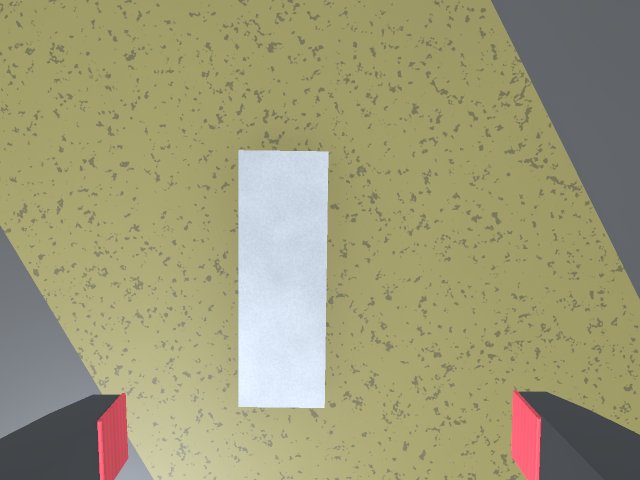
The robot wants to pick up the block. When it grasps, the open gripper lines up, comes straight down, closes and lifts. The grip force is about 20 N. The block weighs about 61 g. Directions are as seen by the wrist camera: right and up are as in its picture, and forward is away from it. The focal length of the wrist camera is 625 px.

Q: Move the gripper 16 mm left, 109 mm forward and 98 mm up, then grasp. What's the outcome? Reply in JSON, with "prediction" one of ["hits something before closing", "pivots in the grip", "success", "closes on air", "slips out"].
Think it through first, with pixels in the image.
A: Open fingertips: (169, 111) and (392, 109)
Their height above the table: 6 mm
Way in: clear.
Between the pads: nothing. They close 8 mm to the side of it.
Answer: {"prediction": "closes on air"}

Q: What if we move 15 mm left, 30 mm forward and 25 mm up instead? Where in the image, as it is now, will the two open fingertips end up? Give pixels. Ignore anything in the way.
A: (106, 307) and (426, 304)

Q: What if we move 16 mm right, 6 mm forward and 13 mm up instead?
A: (198, 364) and (567, 361)

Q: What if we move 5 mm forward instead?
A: (133, 420) and (505, 417)
